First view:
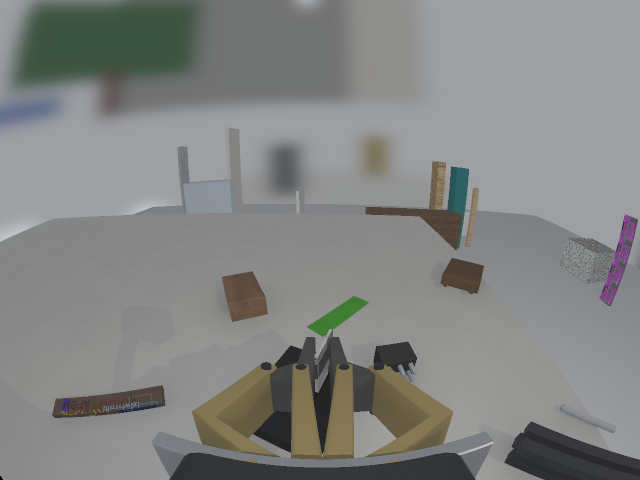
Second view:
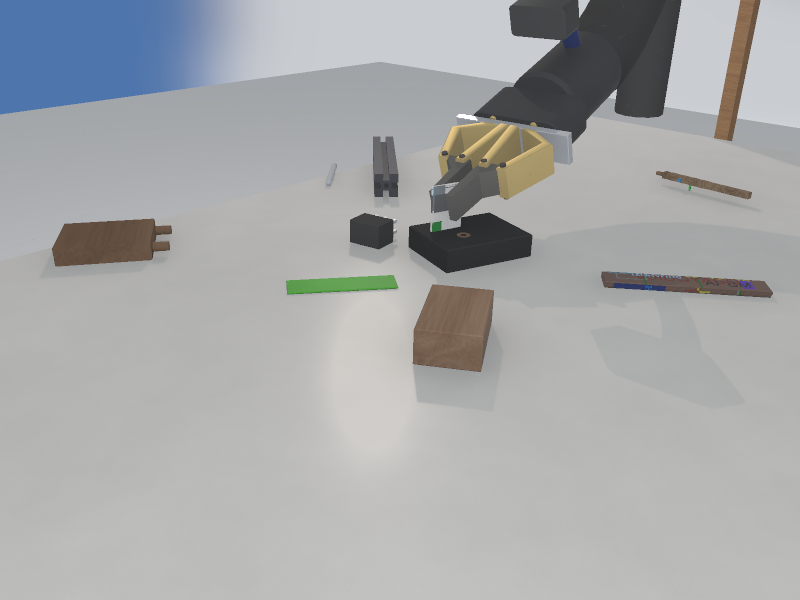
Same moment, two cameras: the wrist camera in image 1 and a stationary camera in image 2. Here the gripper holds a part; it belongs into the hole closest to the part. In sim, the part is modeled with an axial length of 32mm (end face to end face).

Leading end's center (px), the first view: [323, 378]
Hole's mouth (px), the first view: [321, 384]
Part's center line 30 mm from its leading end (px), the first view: [323, 344]
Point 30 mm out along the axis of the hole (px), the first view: [321, 351]
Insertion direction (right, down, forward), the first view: [0.00, 0.95, 0.32]
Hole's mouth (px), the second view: [451, 227]
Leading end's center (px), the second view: [445, 229]
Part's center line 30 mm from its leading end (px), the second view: [447, 187]
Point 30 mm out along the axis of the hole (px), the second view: [453, 186]
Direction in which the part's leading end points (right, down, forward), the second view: [-0.02, 0.90, 0.43]
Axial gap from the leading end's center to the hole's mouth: 0.2 mm
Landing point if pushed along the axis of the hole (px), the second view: [445, 229]
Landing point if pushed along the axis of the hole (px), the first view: [323, 378]
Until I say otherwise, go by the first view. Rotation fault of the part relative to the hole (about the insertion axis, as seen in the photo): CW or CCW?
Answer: CCW
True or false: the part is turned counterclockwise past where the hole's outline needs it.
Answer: True
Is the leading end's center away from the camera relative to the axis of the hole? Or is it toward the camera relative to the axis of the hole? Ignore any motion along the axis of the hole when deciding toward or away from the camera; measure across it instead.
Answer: Away
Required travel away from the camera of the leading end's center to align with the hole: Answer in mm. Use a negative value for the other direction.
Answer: -5.1
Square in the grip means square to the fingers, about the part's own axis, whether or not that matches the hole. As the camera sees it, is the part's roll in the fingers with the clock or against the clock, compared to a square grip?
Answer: with the clock
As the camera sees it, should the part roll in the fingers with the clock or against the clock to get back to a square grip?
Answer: against the clock
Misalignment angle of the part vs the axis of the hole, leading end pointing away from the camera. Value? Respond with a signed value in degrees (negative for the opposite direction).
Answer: 0
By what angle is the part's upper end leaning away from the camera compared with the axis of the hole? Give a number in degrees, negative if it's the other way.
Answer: 0
